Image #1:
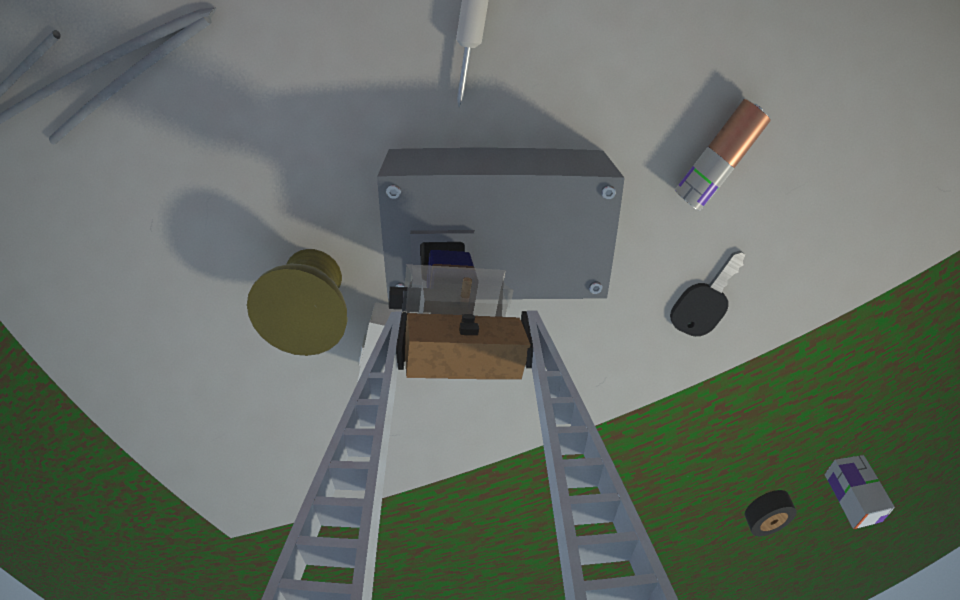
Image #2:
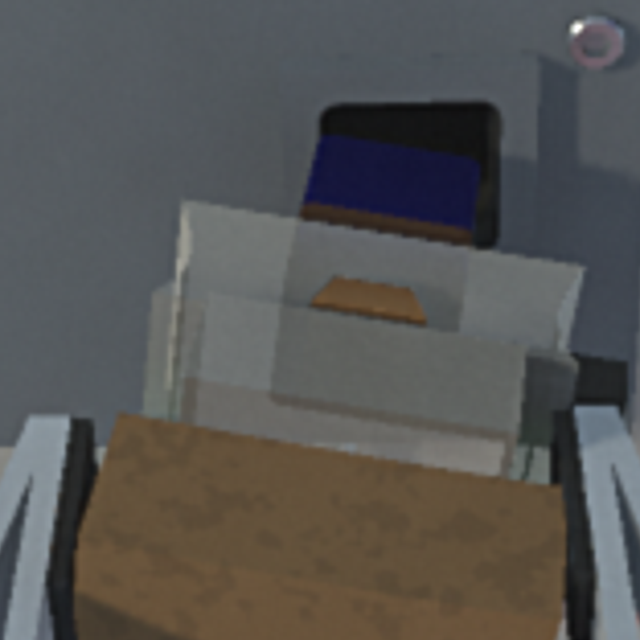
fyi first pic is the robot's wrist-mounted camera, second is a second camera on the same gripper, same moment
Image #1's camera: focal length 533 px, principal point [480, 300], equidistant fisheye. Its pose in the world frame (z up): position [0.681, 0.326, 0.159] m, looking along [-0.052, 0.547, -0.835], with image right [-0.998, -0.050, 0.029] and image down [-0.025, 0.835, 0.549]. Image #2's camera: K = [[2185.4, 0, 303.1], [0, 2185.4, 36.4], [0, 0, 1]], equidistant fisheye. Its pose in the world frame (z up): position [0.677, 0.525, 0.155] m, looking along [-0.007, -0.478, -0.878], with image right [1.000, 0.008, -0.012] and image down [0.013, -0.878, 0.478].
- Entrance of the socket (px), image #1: [442, 261]
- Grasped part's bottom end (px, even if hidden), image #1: [447, 267]
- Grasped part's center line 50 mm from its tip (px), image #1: [466, 354]
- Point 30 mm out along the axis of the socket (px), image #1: [440, 308]
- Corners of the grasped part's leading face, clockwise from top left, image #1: [430, 249], [469, 252], [464, 285], [426, 283]
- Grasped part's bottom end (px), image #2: [390, 210]
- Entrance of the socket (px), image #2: [410, 180]
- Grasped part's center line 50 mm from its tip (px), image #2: [315, 610]
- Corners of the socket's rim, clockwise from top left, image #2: [320, 106], [499, 102], [496, 250], [324, 254]
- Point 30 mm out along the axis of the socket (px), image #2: [421, 384]
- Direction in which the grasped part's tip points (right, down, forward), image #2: [0.14, -0.49, 0.86]
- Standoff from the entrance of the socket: 4.7 mm
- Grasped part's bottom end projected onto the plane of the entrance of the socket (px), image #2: [389, 181]
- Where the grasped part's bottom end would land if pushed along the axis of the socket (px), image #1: [448, 261]

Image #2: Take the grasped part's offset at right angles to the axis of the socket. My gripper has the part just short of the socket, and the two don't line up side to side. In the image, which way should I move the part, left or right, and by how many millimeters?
Right, 1.9 mm

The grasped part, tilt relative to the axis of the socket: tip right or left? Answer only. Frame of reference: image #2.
Right

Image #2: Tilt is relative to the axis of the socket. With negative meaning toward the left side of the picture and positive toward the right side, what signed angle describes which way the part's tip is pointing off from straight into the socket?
+7.2°

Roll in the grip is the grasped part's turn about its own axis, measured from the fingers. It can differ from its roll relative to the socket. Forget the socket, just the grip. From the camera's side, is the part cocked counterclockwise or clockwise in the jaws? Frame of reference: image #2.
clockwise

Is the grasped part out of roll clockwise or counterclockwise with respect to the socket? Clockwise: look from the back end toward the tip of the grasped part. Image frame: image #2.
Clockwise

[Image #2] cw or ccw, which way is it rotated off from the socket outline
cw
